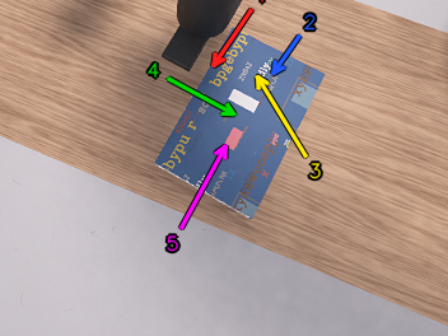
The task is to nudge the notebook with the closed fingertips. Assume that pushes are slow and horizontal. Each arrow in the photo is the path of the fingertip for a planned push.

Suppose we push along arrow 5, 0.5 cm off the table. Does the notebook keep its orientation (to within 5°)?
Yes.

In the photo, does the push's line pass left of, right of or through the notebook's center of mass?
Through it

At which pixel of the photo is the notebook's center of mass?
(240, 118)

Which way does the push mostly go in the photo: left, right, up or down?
up

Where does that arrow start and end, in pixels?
From (181, 227) to (225, 146)
